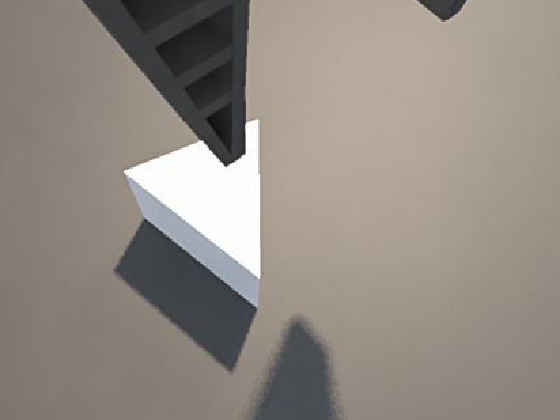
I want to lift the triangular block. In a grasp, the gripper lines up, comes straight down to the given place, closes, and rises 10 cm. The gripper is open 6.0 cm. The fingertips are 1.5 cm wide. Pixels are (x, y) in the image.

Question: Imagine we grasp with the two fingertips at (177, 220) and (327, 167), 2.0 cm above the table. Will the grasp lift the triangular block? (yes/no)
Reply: no
